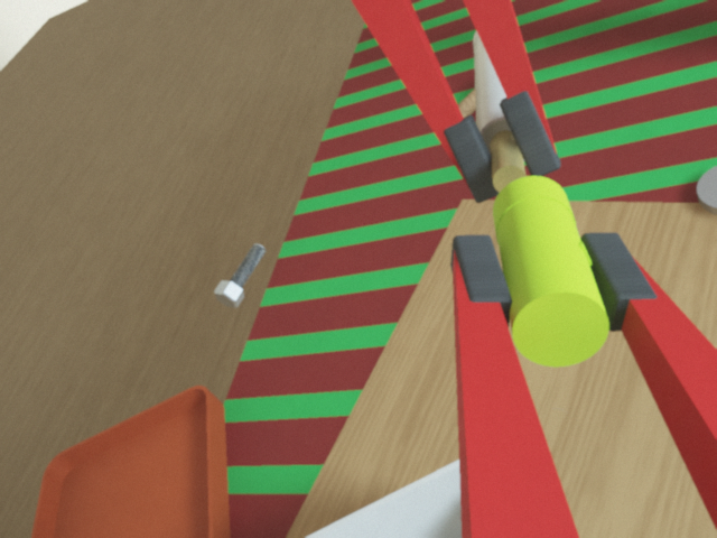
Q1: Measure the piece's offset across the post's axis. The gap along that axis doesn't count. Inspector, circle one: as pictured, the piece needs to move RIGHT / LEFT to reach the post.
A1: Left
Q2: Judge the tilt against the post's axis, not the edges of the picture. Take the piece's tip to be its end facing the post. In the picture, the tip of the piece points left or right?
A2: left
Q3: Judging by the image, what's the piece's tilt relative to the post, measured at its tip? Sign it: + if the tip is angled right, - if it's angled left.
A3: -2°
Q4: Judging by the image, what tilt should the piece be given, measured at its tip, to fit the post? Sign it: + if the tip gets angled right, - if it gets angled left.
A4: 2°
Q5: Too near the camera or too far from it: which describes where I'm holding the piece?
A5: Too near the camera.
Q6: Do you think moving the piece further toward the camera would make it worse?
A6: Yes
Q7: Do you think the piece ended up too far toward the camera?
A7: Yes
